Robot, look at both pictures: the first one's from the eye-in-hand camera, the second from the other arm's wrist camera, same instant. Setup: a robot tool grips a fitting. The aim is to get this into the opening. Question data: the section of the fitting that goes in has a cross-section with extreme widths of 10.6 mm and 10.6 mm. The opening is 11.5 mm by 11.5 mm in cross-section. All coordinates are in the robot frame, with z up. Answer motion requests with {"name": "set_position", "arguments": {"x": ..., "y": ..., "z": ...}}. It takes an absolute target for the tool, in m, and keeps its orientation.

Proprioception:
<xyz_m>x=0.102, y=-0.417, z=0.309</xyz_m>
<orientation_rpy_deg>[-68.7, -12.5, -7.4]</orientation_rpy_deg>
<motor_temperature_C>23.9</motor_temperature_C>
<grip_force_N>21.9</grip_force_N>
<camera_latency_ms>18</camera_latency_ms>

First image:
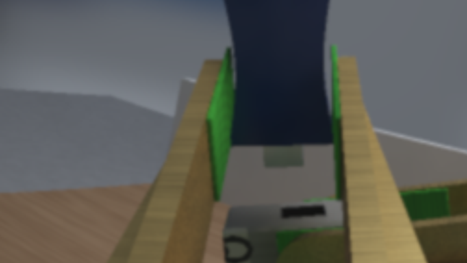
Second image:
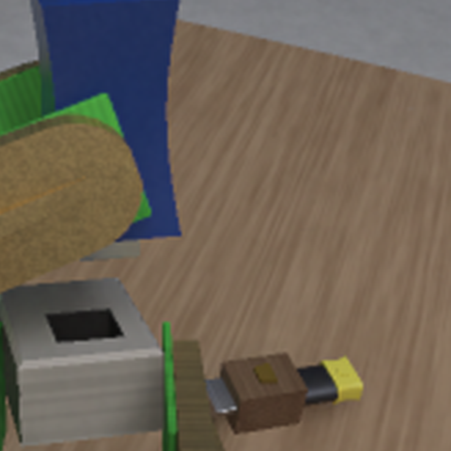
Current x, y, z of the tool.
x=0.102, y=-0.417, z=0.309
